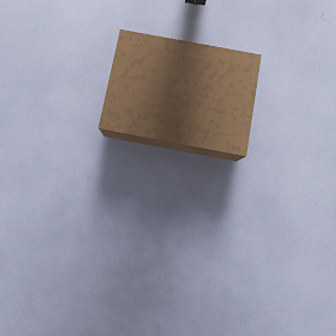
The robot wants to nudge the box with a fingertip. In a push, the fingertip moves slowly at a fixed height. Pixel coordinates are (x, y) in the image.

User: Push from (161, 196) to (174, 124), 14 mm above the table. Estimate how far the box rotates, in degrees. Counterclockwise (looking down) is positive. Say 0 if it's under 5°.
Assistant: 0
